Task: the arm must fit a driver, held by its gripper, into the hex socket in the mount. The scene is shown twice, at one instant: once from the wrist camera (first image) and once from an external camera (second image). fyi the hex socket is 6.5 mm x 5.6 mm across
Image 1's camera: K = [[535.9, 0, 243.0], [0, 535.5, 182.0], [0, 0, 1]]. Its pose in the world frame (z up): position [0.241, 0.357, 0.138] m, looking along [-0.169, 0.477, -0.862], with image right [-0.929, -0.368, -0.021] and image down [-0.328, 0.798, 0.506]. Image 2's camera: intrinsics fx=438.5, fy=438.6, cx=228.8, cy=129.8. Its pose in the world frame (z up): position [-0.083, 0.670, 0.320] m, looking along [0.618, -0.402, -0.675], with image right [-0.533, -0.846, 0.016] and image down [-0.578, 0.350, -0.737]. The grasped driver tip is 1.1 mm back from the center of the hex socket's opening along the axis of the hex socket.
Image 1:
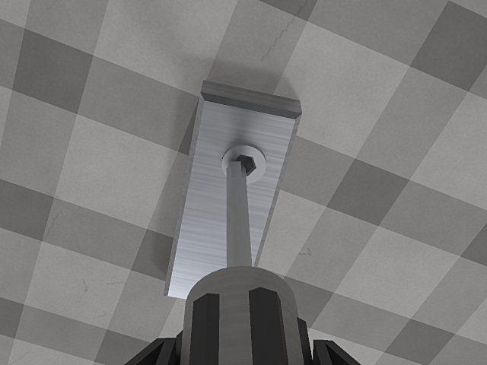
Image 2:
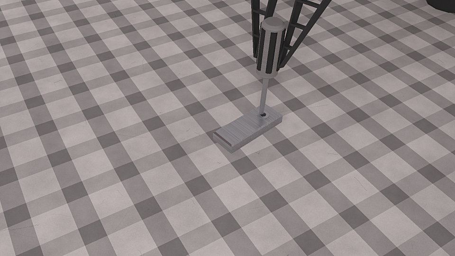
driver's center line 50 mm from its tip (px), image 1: [239, 280]
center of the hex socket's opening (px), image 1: [243, 165]
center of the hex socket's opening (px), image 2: [263, 114]
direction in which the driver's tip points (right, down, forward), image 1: [-0.03, -0.52, 0.86]

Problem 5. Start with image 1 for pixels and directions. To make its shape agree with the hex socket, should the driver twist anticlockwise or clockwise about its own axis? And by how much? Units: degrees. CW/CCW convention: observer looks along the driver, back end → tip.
clockwise, 12°

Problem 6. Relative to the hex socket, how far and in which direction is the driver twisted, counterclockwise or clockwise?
It's twisted 12° counterclockwise.
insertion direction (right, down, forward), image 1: [0.02, -0.51, 0.86]

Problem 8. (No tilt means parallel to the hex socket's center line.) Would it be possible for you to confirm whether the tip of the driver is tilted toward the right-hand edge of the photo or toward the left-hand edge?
It is tilted toward the left-hand edge.

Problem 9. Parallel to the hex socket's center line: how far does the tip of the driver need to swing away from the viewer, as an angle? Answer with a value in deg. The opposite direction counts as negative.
1
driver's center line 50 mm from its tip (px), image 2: [266, 78]
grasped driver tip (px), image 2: [261, 113]
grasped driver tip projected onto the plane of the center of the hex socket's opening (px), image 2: [261, 113]

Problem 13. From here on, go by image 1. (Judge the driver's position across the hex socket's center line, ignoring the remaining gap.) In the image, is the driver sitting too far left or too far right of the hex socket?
Left

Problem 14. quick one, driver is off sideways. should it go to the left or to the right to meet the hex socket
to the right
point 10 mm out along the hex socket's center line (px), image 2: [263, 107]
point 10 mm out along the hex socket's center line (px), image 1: [243, 182]
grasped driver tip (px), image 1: [235, 168]
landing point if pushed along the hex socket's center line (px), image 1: [236, 166]
